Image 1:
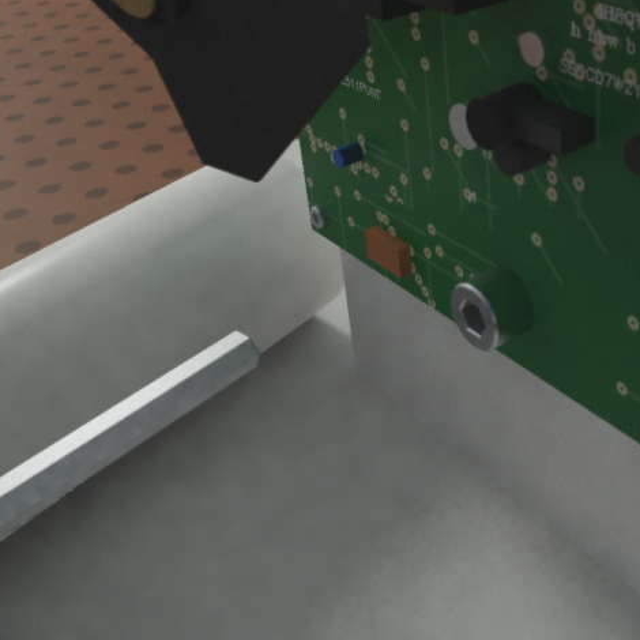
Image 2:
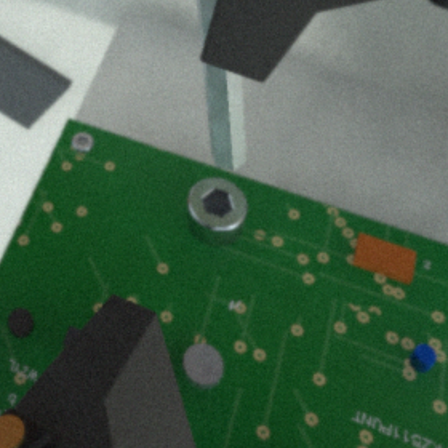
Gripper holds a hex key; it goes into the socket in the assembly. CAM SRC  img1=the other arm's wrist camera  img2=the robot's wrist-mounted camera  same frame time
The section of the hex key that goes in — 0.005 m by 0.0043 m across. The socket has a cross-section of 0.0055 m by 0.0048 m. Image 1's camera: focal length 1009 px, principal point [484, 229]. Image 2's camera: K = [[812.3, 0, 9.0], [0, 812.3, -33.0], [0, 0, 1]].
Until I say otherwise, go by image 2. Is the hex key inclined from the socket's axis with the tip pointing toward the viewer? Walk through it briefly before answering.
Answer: Tip at [228, 158]
10 mm back along its center line: [225, 113]
If it were straight, that would be at [235, 119]
The difference has a component of 4.2 px away from the viewer
At about 6.07 px/mm, that's 4.2 / 6.07 = 0.7 mm
Its back end leans asin(0.7 / 10) = 4° that way, so its tip points toward the viewer
=> Yes
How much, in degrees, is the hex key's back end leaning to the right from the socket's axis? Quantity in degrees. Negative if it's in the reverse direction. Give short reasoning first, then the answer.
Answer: Tip at [228, 158]
10 mm back along its center line: [225, 113]
If it were straight, that would be at [235, 119]
The difference has a component of 11.4 px to the left
At about 7.63 px/mm, that's 11.4 / 7.63 = 1.5 mm
Its back end leans asin(1.5 / 10) = 9° that way, so its tip points to the right
=> -9
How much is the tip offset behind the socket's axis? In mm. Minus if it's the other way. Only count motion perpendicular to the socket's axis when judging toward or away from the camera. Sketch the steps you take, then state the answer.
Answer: Image 2: tip at [228, 158], socket at [217, 202]
Image 1: tip at [248, 347], socket at [472, 318]
Let g be the gap along the axis, d the offset away from image 2's camera, and s the offset to the right in image 2
s ≈ 0.5 mm
In image 2 it looks 6.5 mm out along the axis: 0.48 g + 0.88 d = 6.5
In image 1 it looks 25.4 mm out along the axis: 0.86 g + 0.29 d + 0.42 s = 25.4
Solving: g = 32.8 mm, d = -10.5 mm
=> -10.5
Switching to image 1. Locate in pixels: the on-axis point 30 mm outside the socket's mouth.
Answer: [287, 412]
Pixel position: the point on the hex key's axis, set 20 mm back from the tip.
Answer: [100, 442]
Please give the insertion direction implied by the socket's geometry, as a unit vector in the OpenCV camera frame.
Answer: [0.76, -0.34, 0.55]
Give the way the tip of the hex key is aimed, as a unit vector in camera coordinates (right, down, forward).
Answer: [0.65, -0.44, 0.62]
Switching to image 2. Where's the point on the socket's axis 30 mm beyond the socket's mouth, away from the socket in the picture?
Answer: [234, 108]
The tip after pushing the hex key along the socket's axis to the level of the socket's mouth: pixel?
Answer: [210, 257]
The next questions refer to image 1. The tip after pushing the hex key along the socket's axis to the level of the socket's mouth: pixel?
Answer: [460, 250]
